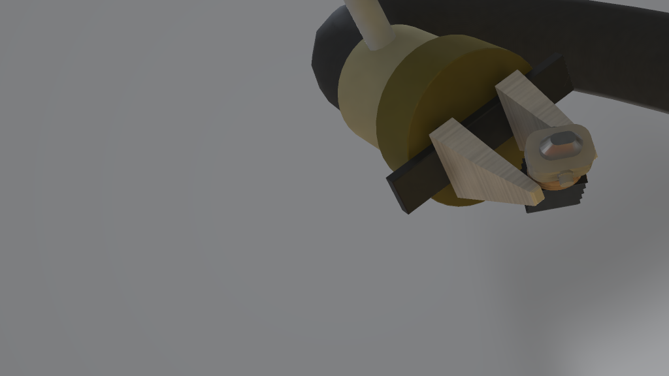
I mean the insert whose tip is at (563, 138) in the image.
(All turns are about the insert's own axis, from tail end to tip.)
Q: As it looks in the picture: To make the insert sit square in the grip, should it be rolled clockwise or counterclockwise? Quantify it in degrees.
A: Counterclockwise, 29°
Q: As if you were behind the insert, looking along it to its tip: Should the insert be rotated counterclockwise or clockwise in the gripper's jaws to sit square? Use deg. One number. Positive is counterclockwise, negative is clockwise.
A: -29
